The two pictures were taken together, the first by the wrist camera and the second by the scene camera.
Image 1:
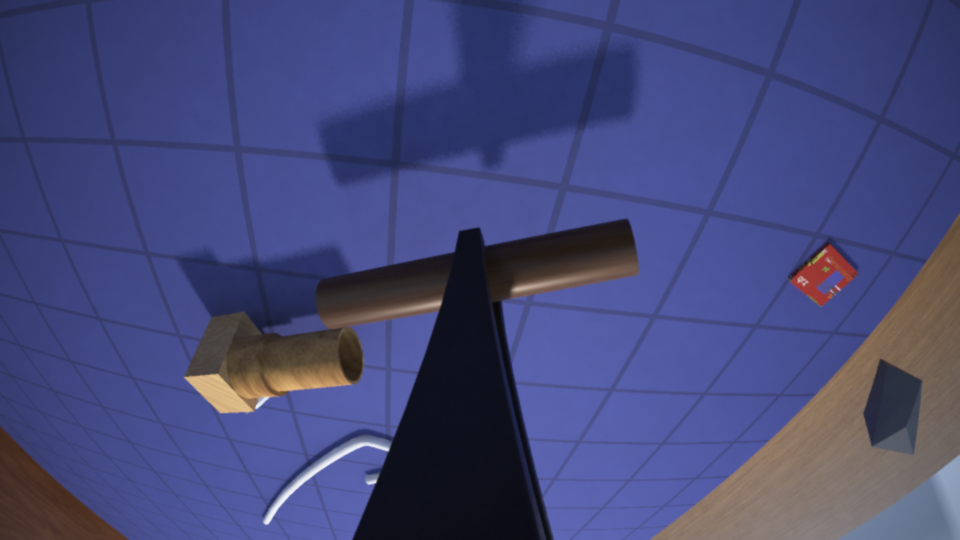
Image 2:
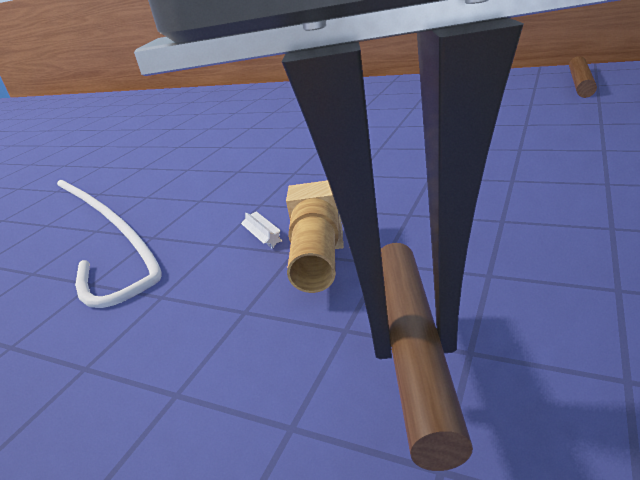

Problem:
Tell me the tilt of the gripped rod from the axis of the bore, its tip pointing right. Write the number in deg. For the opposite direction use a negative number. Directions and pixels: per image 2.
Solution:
-1
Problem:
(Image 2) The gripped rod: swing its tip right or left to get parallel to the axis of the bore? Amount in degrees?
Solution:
1° right
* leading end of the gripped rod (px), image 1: (328, 303)
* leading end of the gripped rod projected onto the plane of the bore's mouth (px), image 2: (391, 243)
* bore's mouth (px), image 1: (351, 355)
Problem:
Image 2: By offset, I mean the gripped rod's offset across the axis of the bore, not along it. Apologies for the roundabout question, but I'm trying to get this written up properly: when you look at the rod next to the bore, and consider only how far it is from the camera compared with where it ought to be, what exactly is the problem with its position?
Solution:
It's too close to the camera
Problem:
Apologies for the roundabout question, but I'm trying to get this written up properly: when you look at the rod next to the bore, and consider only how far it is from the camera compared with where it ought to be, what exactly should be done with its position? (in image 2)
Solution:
Move it farther from the camera
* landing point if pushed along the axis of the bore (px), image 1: (295, 309)
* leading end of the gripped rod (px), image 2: (394, 259)
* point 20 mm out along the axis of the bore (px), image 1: (398, 349)
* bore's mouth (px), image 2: (311, 273)
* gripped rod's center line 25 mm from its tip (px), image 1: (401, 290)
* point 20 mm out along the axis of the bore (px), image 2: (309, 300)
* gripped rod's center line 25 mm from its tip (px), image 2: (403, 294)
